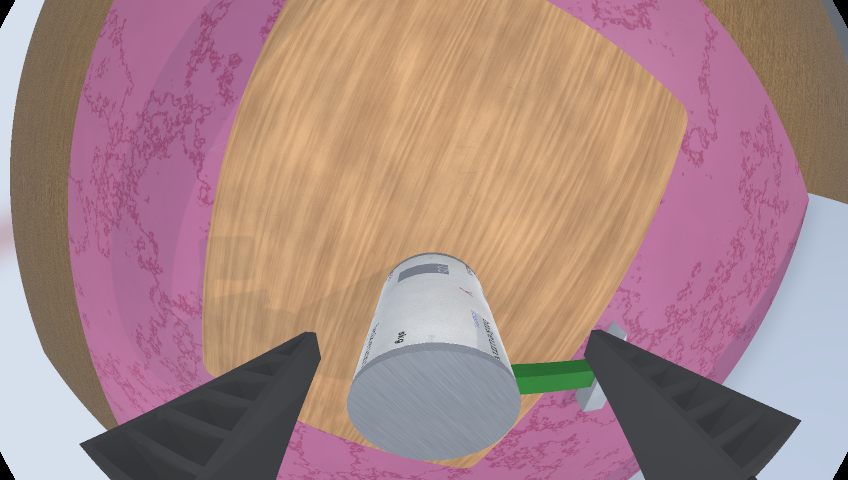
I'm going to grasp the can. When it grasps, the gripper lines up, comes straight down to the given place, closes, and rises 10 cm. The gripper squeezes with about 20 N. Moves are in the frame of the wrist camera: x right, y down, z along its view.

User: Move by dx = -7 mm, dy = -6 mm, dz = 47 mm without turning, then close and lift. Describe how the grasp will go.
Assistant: It slips out as the fingers close.

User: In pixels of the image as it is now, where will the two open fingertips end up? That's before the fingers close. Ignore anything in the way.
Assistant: [337, 299] and [525, 301]

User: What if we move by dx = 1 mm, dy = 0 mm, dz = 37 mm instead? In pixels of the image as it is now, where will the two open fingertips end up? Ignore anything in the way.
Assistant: [348, 317] and [548, 317]

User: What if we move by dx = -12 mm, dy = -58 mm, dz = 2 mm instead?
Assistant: [286, 169] and [559, 170]

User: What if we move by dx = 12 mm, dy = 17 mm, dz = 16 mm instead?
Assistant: [366, 374] and [587, 365]

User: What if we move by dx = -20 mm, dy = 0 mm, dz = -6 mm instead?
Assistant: [256, 345] and [540, 356]

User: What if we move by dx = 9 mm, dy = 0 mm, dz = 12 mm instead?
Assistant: [353, 335] and [591, 330]

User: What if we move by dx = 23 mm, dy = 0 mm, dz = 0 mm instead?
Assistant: [389, 350] and [636, 335]

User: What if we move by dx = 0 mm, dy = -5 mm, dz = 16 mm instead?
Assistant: [332, 317] and [568, 316]
